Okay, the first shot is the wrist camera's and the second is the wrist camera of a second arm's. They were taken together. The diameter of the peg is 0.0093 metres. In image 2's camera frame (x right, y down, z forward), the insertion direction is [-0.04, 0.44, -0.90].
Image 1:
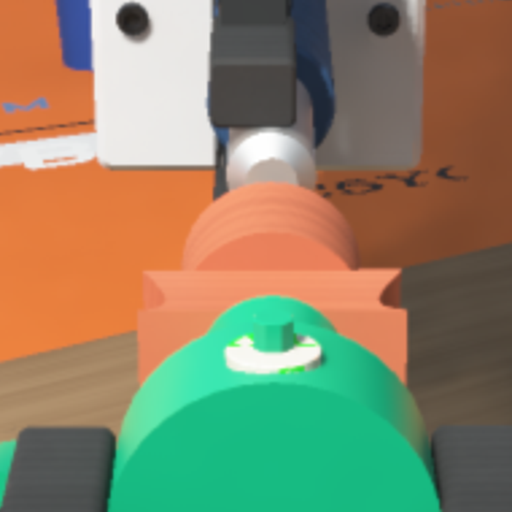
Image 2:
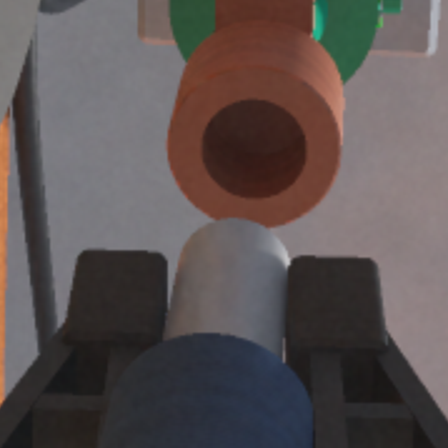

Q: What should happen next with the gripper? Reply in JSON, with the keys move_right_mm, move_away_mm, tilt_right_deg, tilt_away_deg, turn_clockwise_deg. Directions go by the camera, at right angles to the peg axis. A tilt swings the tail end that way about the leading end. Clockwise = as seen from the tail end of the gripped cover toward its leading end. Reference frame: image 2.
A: {"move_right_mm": -0.2, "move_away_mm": 0.0, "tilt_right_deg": 0, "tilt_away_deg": 0, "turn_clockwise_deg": 0}
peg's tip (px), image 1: [271, 182]
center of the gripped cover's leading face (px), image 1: [271, 267]
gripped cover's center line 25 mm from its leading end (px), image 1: [272, 371]
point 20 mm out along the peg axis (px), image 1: [271, 247]
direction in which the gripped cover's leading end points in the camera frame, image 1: [-0.04, -0.44, 0.90]
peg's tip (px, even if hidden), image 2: [235, 260]
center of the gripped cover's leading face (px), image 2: [254, 149]
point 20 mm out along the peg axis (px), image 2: [248, 173]
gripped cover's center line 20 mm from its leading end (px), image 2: [263, 80]
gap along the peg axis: 26 mm
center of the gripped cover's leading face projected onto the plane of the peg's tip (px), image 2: [237, 260]
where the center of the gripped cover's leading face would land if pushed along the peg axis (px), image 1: [271, 181]

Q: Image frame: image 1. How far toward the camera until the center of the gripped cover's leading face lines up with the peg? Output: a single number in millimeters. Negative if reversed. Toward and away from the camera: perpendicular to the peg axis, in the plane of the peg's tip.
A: 0
